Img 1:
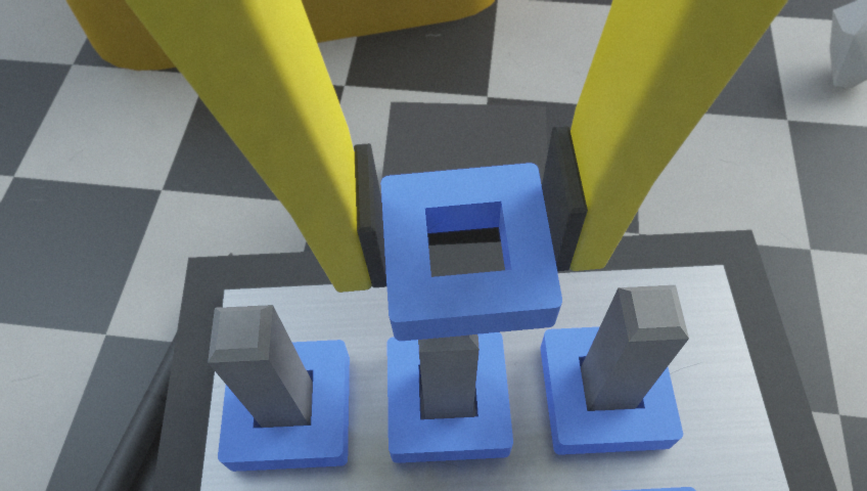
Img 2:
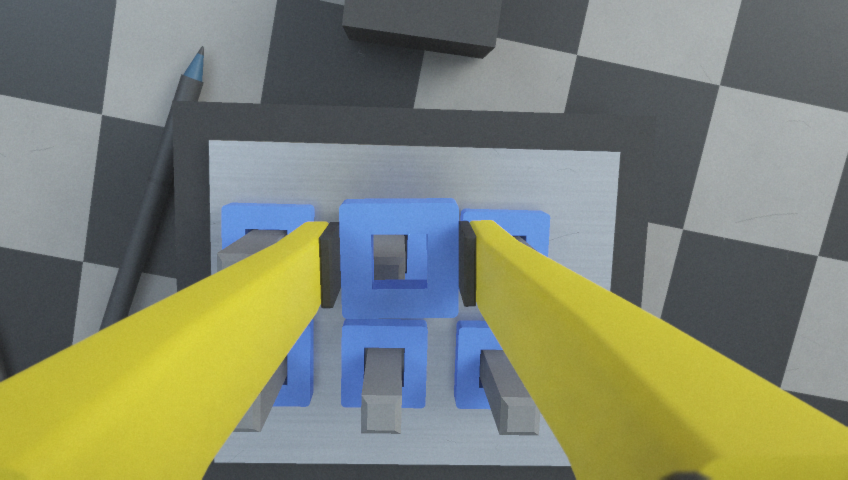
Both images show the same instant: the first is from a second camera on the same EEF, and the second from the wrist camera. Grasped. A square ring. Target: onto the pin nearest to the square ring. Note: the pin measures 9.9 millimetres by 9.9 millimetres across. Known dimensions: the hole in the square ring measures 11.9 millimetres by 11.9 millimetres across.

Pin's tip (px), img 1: (447, 319)
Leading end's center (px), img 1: (466, 262)
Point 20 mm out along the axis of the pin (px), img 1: (446, 259)
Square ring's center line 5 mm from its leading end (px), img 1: (467, 247)
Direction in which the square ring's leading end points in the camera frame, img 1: [0.04, 0.47, 0.88]
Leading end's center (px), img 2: (400, 253)
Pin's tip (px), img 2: (384, 278)
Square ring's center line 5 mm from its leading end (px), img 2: (399, 258)
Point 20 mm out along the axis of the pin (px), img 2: (382, 298)
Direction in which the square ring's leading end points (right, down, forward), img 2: [-0.02, -0.19, 0.98]
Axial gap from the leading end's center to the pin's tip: 6 mm
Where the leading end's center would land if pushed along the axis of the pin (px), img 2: (400, 249)
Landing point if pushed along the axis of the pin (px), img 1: (466, 279)
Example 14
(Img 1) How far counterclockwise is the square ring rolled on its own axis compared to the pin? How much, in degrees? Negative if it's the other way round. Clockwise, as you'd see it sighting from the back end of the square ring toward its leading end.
2
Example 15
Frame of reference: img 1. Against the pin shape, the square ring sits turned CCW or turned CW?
CCW
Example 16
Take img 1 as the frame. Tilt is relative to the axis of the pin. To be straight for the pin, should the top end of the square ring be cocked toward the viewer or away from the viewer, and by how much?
Away from the viewer, 2°
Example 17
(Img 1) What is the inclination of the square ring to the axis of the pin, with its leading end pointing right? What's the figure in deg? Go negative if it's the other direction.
1
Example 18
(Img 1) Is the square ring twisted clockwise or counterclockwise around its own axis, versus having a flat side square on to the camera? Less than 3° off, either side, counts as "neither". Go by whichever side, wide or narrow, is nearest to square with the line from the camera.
Counterclockwise
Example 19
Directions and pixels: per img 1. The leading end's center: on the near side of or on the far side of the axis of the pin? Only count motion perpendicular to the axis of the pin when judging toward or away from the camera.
Far side
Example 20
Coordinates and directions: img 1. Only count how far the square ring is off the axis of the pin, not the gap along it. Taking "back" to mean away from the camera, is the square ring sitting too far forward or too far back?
too far back
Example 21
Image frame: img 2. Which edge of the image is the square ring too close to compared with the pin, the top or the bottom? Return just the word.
top
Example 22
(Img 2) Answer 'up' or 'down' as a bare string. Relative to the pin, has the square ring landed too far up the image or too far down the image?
up
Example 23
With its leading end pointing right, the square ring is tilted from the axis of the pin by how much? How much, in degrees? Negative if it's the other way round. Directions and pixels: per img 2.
1
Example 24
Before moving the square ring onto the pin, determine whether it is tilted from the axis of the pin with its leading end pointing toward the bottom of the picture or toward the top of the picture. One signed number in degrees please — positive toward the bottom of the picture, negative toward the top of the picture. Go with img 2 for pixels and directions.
-2
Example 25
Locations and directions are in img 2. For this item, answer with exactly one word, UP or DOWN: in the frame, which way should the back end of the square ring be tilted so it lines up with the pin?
UP
